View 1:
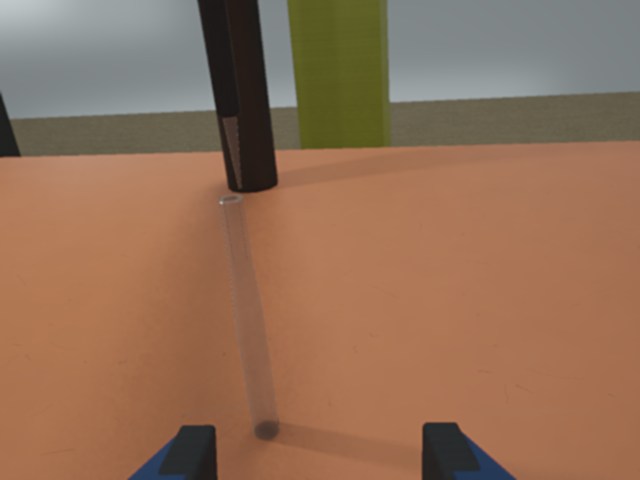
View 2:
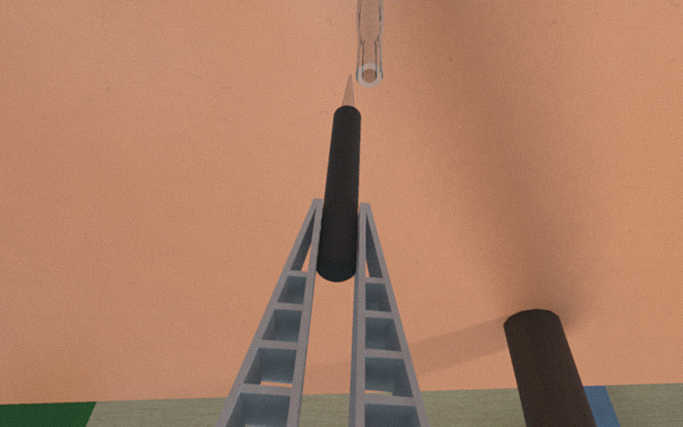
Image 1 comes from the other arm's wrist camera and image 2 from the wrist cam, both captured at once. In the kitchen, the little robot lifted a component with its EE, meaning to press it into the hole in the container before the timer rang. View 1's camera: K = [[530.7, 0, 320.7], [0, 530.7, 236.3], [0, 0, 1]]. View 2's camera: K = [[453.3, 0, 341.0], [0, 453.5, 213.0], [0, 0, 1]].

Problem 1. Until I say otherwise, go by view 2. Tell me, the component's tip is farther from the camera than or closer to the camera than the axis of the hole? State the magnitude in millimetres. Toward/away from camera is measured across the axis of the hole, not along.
3.4 mm closer
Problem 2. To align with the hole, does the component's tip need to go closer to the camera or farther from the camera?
farther
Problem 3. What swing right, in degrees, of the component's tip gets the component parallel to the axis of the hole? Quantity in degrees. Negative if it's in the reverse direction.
0
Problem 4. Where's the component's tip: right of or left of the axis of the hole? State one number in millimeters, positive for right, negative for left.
-7.9
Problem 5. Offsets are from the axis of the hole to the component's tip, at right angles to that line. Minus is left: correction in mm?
7.9 mm
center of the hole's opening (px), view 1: (230, 198)
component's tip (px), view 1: (240, 188)
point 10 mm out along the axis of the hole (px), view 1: (227, 177)
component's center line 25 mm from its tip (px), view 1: (231, 131)
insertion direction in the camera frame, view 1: [0.08, 0.91, 0.41]
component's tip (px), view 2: (350, 75)
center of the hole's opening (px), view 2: (369, 75)
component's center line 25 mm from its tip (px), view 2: (348, 106)
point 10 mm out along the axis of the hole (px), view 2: (369, 87)
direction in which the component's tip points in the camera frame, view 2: [0.05, -0.69, 0.72]
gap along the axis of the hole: 6.5 mm
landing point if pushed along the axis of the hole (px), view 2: (350, 67)
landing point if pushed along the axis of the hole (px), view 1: (242, 202)
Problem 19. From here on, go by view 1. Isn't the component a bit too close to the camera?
Yes
